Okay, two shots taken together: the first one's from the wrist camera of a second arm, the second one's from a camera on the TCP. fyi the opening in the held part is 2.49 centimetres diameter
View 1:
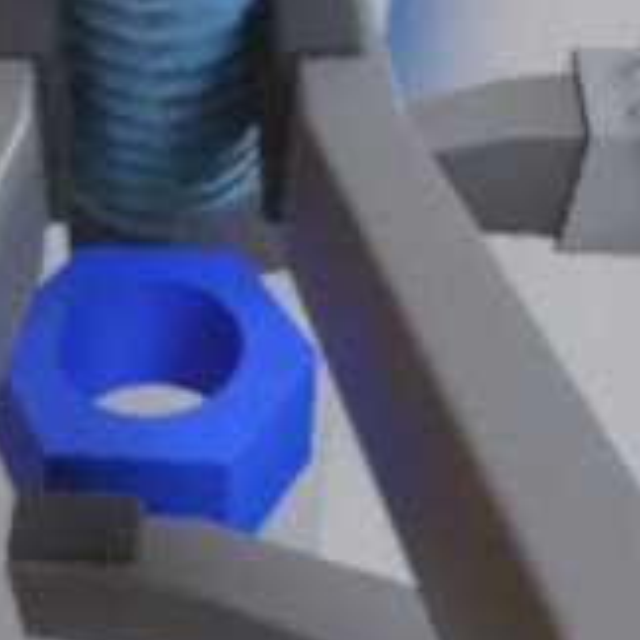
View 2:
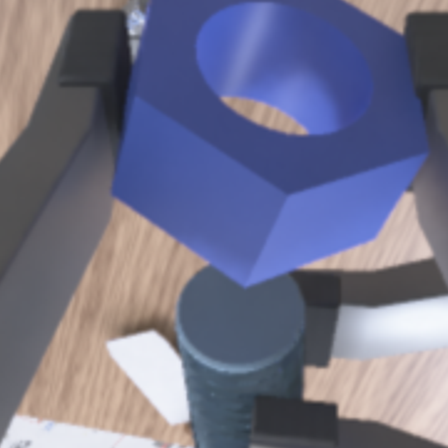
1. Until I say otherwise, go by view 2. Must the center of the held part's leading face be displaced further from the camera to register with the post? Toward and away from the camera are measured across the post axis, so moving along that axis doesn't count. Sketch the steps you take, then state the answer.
View 2: leading end at [247, 158], post at [239, 307]
View 1: leading end at [149, 342], post at [161, 151]
Let g be the gap along the axis, d the offset away from view 2's camera, and s the offset to the right in view 2
s ≈ 2.7 mm
In view 2 it looks 21.3 mm out along the axis: 0.53 g + 0.85 d - 0.01 s = 21.3
In view 1 it looks 24.8 mm out along the axis: 0.6 g - 0.12 d + 0.79 s = 24.8
Solving: g = 38.1 mm, d = 1.4 mm
Final answer: no
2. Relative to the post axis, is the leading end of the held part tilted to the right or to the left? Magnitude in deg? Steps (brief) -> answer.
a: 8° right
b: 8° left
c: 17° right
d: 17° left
Leading end at [247, 158]
20 mm back along its center line: [285, 65]
If it were straight, that would be at [242, 59]
The difference has a component of 42.1 px to the right
At about 7.4 px/mm, that's 42.1 / 7.4 = 5.7 mm
Its back end leans asin(5.7 / 20) = 17° that way, so its leading end points to the left
Final answer: d
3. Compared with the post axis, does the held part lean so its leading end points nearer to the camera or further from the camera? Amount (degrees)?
further, 3°
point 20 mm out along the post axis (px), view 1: [161, 250]
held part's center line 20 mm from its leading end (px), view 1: [150, 450]
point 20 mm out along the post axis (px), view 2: [234, 239]
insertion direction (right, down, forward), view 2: [0.01, 0.75, 0.66]
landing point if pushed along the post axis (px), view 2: [254, 300]
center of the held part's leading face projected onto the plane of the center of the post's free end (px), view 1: [145, 169]
